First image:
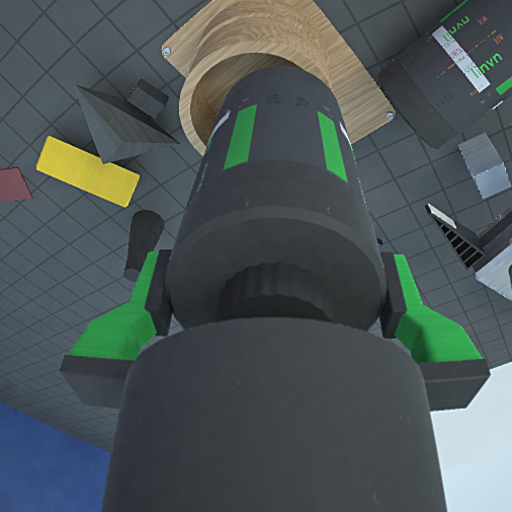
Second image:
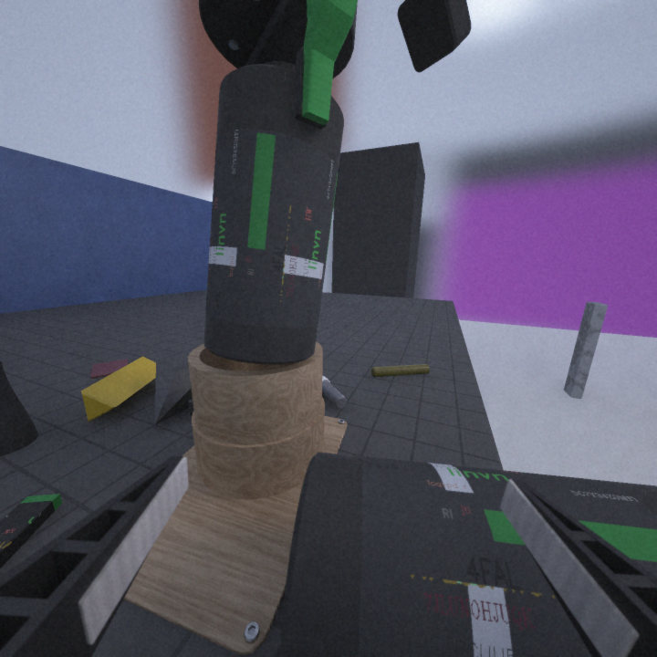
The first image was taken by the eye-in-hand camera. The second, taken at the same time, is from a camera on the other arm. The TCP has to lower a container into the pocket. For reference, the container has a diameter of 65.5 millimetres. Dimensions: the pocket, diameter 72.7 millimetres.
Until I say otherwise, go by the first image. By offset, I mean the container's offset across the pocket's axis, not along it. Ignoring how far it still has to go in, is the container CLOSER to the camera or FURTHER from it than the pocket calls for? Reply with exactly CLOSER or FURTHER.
FURTHER

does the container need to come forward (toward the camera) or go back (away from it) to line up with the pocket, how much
forward, 2.3 mm

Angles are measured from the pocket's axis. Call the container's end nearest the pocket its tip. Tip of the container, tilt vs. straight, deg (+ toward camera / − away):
-8°

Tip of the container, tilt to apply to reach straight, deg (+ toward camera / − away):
8°

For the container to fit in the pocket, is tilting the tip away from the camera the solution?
No

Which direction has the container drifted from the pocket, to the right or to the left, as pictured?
It has drifted to the right.

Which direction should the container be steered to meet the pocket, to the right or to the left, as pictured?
It should be steered to the left.

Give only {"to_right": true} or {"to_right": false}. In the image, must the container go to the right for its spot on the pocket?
{"to_right": false}
